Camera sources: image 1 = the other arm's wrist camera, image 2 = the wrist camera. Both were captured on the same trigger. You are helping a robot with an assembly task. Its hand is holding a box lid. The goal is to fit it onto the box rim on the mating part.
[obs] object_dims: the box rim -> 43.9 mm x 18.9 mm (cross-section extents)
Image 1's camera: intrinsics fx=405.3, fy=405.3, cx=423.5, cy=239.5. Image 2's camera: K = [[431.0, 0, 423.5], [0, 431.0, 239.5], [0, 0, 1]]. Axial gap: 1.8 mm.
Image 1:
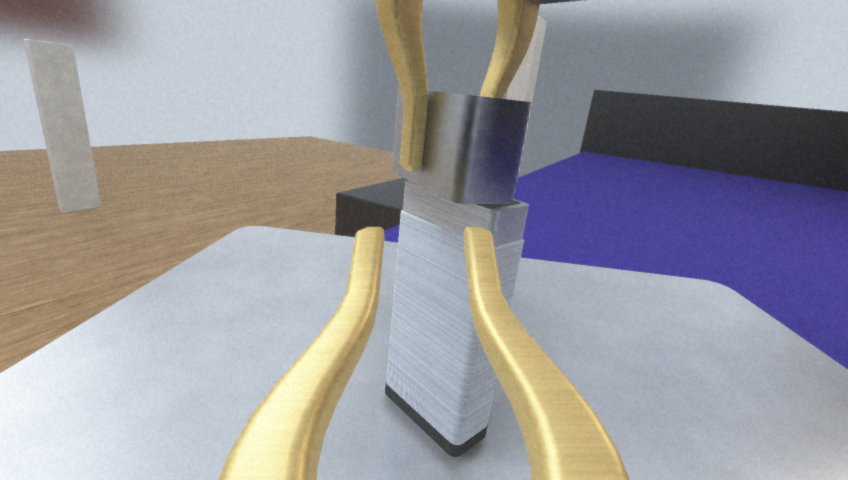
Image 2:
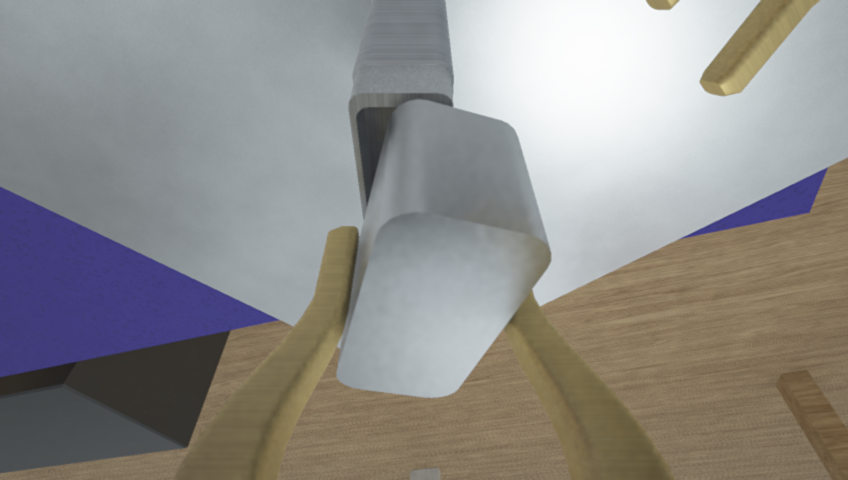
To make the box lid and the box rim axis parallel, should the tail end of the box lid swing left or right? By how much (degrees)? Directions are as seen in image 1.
0°
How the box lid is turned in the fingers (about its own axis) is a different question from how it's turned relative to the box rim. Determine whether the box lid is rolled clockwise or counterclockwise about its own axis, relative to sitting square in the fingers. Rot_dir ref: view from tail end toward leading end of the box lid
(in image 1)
clockwise
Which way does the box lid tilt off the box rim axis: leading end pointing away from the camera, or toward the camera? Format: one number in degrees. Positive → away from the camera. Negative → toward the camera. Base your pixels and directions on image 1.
0
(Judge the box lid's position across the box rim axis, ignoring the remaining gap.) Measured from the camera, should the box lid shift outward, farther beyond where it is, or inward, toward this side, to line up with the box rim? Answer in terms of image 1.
Outward
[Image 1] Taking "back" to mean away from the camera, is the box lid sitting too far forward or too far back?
too far forward
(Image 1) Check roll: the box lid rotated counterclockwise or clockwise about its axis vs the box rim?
clockwise
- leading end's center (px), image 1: (446, 184)
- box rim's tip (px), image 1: (463, 191)
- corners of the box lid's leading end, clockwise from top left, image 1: (387, 169), (443, 170), (520, 203), (451, 205)
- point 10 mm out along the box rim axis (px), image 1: (467, 162)
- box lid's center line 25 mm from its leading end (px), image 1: (456, 108)
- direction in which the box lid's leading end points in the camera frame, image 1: [-0.10, 0.94, 0.34]
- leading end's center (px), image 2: (425, 211)
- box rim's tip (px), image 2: (404, 191)
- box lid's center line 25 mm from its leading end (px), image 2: (426, 307)
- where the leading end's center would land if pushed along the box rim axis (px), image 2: (425, 206)
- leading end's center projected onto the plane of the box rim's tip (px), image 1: (446, 189)
